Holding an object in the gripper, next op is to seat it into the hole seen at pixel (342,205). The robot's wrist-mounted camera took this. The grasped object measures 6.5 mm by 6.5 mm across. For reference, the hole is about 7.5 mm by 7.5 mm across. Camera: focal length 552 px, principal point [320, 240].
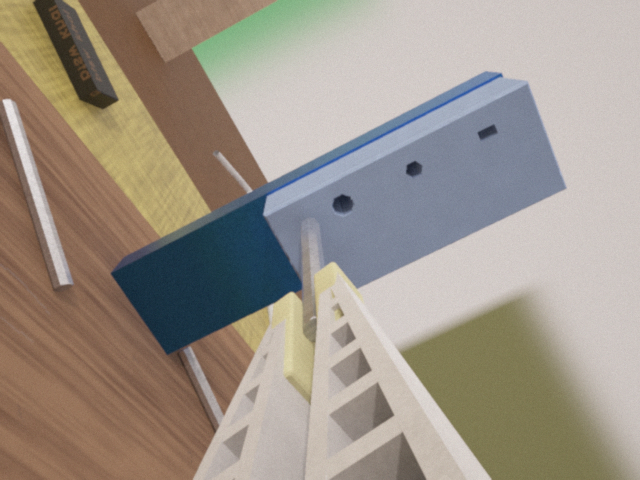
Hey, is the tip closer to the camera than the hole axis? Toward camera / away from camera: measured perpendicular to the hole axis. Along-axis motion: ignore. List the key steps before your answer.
Tip at [309, 226], hole at [342, 205]
Gap along the axis ≈ 2.3 mm
Pushed straight in, it lands at [309, 224]
Its miss has a component of 12.8 px farther from the camera
Scale that way ≈ 2.6 px/mm
Offset = 12.8 / 2.6 = 4.9 mm
Answer: No
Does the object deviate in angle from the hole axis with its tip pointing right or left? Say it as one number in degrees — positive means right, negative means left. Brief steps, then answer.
Tip at [309, 226]
50 mm back along its center line: [313, 279]
If it were straight, that would be at [313, 279]
The difference has a component of 0.0 px left
At about 3.55 px/mm, that's 0.0 / 3.55 = 0.0 mm
Its rear end leans asin(0.0 / 50) = 0° that way
Answer: 0
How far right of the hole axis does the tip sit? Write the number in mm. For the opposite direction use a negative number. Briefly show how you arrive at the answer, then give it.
Tip at [309, 226], hole at [342, 205]
Gap along the axis ≈ 2.3 mm
Pushed straight in, it lands at [309, 224]
Its miss has a component of 36.0 px left
Scale that way ≈ 2.71 px/mm
Offset = 36.0 / 2.71 = 13.3 mm
Answer: -13.3
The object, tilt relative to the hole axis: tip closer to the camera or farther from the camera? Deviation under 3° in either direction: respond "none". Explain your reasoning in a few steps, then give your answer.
If it were straight, the object would be seen about 17° from end-on
It's seen about 17° from end-on
Its rear end leans 17 - 17 = 0°
Answer: none
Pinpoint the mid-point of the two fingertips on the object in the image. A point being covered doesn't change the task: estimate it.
[317, 301]
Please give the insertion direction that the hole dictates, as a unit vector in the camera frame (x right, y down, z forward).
[-0.04, -0.32, 0.95]
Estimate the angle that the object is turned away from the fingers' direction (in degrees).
0°
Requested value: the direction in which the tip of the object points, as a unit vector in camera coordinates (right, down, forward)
[-0.04, -0.32, 0.95]
